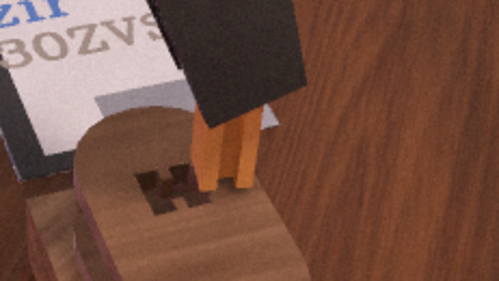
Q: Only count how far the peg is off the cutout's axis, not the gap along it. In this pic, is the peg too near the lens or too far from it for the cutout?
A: Too far
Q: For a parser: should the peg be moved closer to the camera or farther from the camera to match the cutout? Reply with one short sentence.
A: It should be moved closer to the camera.
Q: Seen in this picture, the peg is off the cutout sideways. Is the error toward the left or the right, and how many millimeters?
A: Toward the right, 8 mm
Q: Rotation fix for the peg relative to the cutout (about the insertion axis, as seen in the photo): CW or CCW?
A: CCW
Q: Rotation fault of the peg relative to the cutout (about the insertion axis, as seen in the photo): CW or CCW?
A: CW
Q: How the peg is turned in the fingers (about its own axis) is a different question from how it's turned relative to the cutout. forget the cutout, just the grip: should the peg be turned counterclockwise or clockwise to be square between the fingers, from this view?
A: counterclockwise
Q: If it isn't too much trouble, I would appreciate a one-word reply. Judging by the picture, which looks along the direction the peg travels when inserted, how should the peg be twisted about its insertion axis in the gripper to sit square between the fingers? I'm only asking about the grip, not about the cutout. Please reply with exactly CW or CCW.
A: CCW
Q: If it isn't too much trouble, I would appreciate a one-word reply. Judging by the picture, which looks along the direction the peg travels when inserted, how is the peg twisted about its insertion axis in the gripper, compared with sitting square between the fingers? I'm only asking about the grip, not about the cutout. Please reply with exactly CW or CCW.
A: CW
